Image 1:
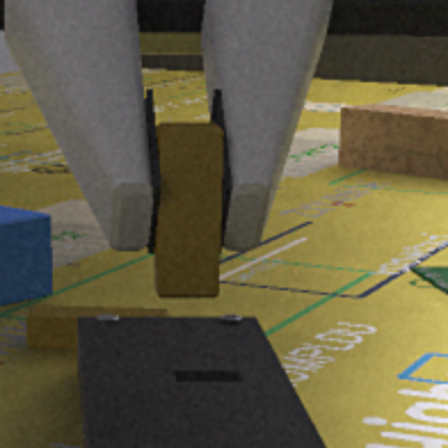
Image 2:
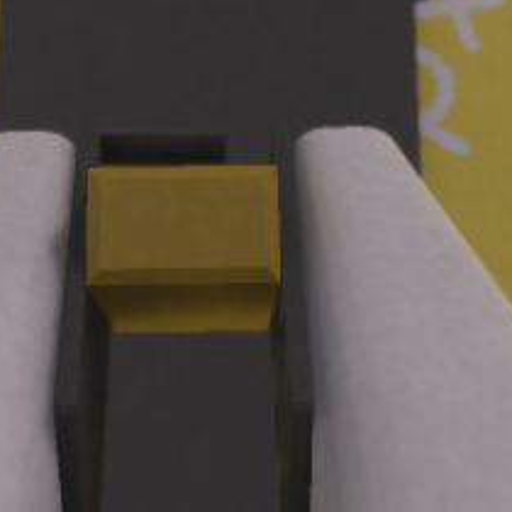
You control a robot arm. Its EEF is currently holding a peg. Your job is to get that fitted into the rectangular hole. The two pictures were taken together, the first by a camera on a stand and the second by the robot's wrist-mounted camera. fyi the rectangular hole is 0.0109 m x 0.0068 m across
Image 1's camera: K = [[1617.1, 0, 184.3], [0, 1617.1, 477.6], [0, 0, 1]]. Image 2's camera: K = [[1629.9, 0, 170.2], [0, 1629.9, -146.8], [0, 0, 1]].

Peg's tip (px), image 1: (186, 295)
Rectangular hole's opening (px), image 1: (208, 376)
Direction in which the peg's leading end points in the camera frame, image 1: [-0.02, 0.95, 0.33]
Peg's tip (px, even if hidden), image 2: (191, 285)
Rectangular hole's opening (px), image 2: (156, 175)
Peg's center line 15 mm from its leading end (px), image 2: (187, 256)
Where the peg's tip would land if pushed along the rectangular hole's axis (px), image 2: (193, 303)
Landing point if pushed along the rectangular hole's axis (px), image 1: (184, 361)

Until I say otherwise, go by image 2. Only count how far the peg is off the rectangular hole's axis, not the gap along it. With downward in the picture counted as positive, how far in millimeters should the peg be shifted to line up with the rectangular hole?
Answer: -9.8 mm

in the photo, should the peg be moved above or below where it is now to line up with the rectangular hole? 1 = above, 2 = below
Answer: 1

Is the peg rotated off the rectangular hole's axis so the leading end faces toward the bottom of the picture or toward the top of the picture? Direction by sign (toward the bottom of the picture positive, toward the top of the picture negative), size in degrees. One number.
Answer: 0

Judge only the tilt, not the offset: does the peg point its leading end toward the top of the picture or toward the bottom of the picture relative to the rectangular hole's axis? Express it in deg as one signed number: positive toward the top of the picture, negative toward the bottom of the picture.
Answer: 0

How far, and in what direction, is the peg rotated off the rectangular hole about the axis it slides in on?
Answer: 2 degrees counterclockwise

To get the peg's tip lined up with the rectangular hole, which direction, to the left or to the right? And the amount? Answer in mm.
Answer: 2.9 mm left

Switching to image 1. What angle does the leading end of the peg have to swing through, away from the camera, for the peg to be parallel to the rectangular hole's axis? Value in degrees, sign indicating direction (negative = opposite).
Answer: 0
